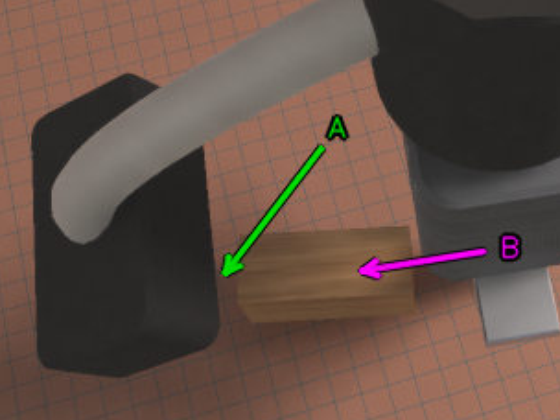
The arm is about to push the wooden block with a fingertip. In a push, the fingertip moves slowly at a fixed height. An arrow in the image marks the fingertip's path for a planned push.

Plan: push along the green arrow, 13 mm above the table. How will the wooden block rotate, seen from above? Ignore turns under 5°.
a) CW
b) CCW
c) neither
b
